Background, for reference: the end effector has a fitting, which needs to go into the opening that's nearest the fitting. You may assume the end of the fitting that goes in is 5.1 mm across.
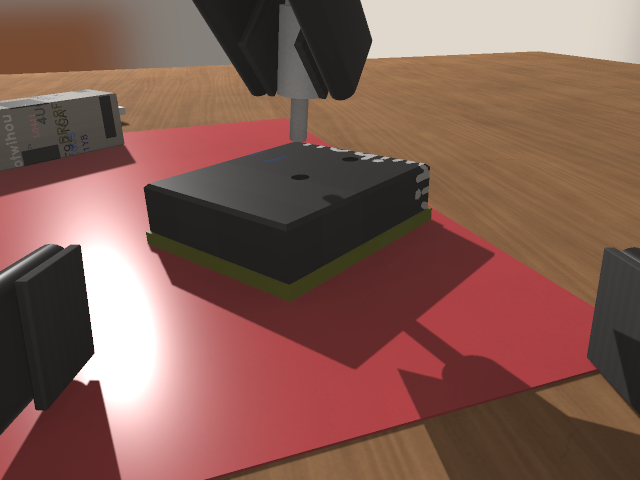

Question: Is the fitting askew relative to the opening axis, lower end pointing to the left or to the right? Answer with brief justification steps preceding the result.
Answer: Lower end at [298, 139]
20 mm back along its center line: [301, 69]
If it were straight, that would be at [295, 69]
The difference has a component of 5.9 px to the right
At about 3.58 px/mm, that's 5.9 / 3.58 = 1.6 mm
Its rear end leans asin(1.6 / 20) = 5° that way, so its lower end points to the left
Final answer: Left
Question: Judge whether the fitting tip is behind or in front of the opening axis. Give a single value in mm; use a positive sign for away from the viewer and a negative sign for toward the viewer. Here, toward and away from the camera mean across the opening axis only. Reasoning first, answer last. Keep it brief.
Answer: Lower end at [298, 139], opening at [300, 177]
Gap along the axis ≈ 11.8 mm
Pushed straight in, it lands at [299, 178]
Its miss has a component of 1.1 px toward the viewer
Scale that way ≈ 0.95 px/mm
Offset = 1.1 / 0.95 = 1.2 mm
Final answer: -1.2
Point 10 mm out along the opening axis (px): [299, 144]
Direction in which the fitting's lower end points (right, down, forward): [-0.06, 0.90, 0.43]
